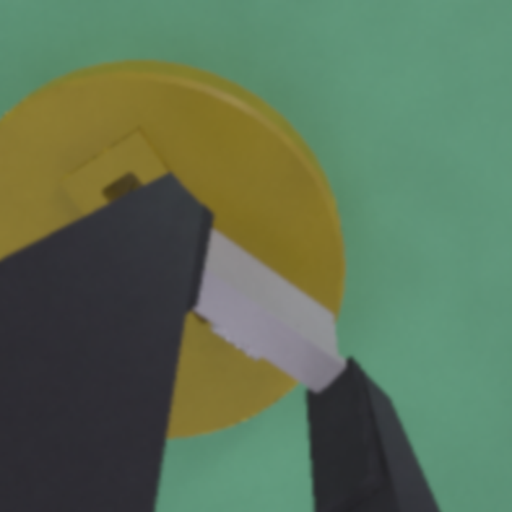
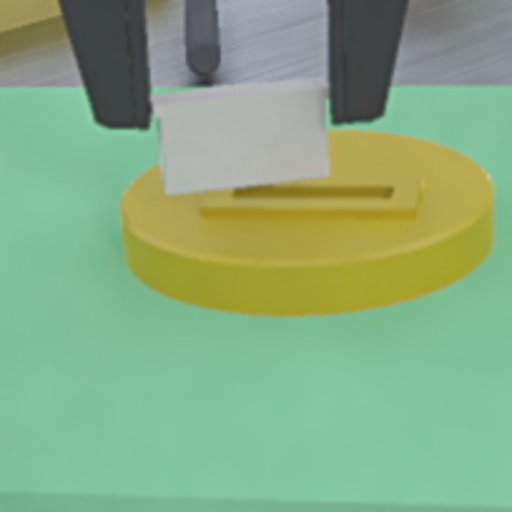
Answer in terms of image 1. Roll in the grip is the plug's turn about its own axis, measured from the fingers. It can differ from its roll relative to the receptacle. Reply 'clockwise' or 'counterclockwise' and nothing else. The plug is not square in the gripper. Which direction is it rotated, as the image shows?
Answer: counterclockwise
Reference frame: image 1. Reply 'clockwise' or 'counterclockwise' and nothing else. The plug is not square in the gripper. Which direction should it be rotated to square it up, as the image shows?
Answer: clockwise
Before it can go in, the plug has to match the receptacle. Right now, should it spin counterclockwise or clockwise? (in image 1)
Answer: clockwise
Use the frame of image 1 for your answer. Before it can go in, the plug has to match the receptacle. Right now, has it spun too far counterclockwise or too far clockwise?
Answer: counterclockwise
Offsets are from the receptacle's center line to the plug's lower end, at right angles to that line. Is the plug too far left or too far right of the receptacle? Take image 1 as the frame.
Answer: right
